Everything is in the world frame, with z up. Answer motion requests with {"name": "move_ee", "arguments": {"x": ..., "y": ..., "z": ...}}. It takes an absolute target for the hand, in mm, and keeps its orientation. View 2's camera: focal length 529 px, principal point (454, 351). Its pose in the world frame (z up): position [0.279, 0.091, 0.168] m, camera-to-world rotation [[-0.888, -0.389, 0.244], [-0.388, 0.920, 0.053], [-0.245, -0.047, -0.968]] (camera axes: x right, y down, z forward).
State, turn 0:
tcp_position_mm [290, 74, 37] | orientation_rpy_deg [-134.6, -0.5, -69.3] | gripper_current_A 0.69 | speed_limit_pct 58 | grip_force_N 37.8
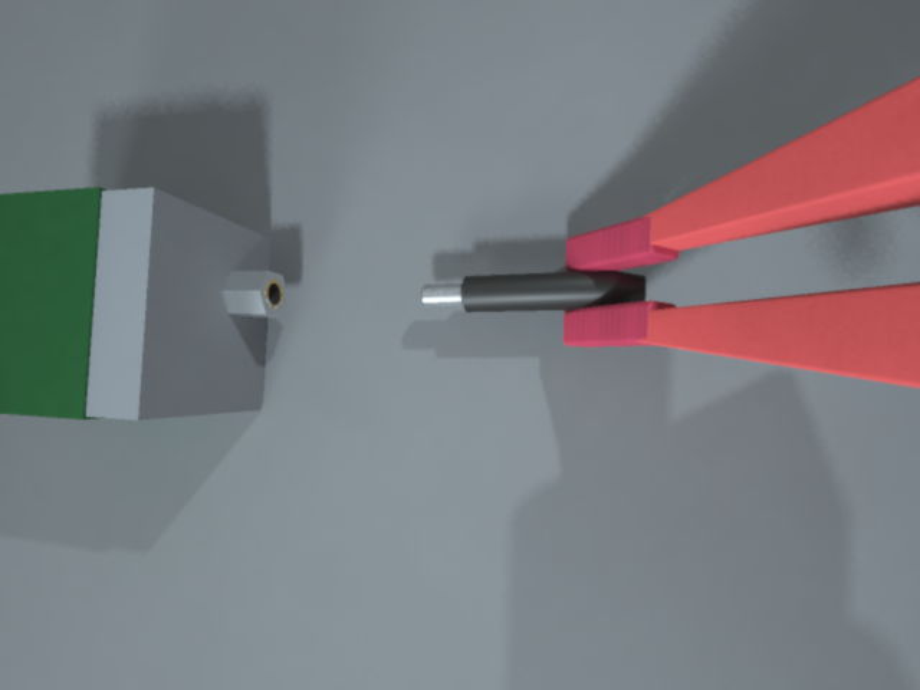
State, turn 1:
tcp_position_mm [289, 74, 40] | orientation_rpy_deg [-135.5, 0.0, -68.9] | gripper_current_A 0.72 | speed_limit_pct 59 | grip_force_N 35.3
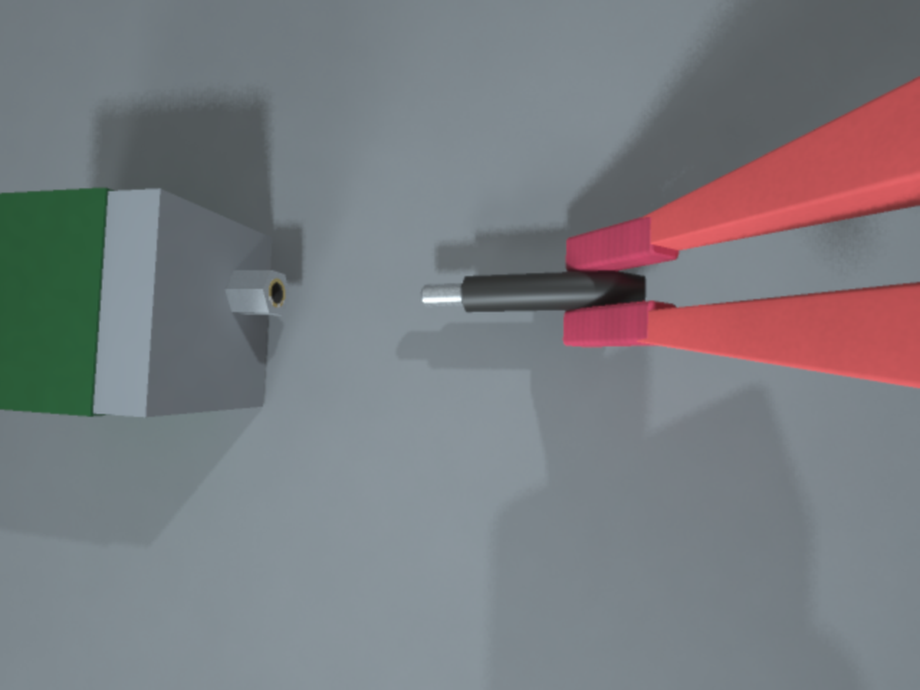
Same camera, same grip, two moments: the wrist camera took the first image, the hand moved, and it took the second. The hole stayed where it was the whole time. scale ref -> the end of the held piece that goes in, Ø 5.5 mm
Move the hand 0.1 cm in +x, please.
{"name": "move_ee", "arguments": {"x": 290, "y": 74, "z": 40}}

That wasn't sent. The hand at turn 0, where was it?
[290, 74, 37]
